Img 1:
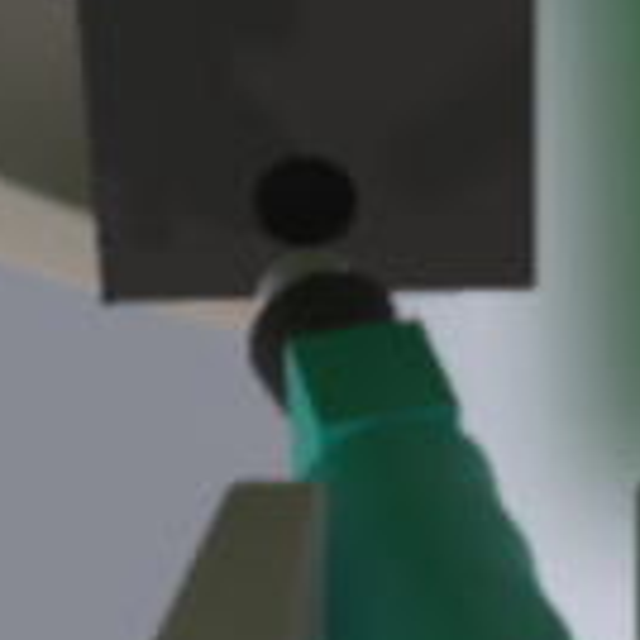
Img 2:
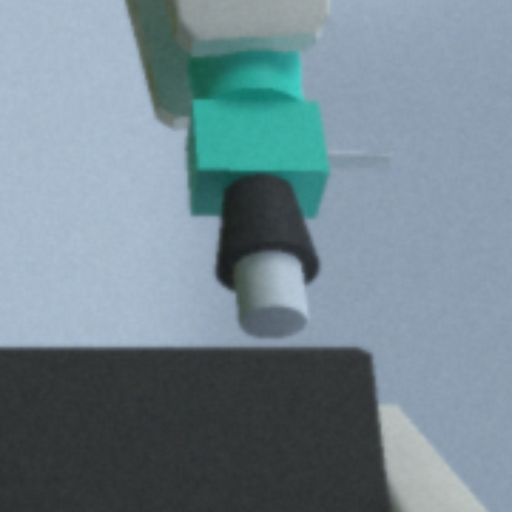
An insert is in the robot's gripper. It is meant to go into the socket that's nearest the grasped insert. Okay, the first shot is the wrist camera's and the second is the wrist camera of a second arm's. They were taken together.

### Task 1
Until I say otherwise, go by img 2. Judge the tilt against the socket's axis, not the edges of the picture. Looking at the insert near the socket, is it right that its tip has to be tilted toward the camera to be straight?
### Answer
No
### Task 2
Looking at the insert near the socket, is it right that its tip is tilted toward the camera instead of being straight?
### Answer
Yes
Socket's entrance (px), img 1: (305,202)
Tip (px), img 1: (305,289)
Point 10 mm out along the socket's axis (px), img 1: (302,276)
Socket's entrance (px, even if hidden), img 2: (245,388)
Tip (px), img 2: (273,322)
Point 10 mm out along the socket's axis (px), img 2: (237,287)
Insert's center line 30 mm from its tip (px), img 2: (246,88)
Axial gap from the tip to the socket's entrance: 6 mm
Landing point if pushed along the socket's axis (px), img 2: (279,388)
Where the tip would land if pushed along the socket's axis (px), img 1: (307,241)
